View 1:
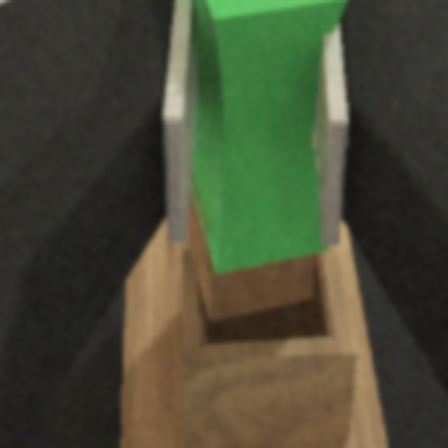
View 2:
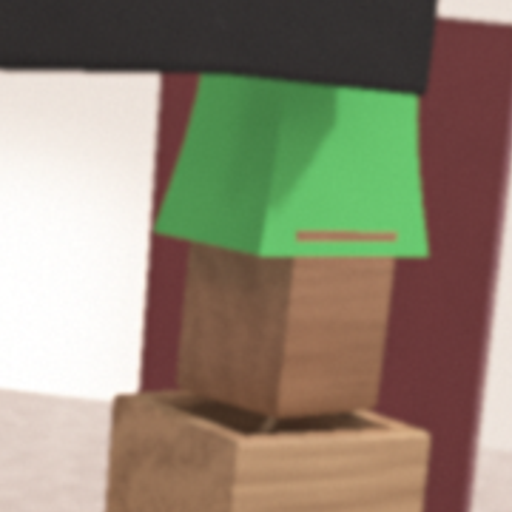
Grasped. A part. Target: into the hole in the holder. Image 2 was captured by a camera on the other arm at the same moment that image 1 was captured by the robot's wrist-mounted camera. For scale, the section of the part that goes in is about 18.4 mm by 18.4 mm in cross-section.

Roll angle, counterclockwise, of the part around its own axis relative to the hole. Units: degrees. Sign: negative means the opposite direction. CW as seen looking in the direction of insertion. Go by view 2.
11
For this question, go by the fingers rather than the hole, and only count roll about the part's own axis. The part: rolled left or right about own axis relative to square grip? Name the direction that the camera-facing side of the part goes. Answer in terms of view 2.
right
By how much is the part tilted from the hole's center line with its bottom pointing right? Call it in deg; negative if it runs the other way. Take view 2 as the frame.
-1
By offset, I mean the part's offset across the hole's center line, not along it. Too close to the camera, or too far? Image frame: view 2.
Too far.
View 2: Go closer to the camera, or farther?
Closer.
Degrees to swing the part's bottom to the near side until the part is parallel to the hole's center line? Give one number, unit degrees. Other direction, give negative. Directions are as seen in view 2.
0
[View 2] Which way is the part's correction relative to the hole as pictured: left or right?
Left
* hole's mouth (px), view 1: [262, 284]
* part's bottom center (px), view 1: [247, 269]
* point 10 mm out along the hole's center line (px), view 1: [263, 247]
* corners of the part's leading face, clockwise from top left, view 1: [189, 241], [280, 223], [308, 299], [211, 320]
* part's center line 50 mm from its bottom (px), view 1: [250, 55]
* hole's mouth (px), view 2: [270, 412]
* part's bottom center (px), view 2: [276, 400]
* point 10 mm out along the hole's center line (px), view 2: [276, 335]
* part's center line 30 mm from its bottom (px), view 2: [302, 166]
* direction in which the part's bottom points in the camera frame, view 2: [-0.12, 0.96, 0.26]
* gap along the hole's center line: 1.0 mm
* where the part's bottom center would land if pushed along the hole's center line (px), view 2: [275, 407]
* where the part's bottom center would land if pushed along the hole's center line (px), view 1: [247, 273]
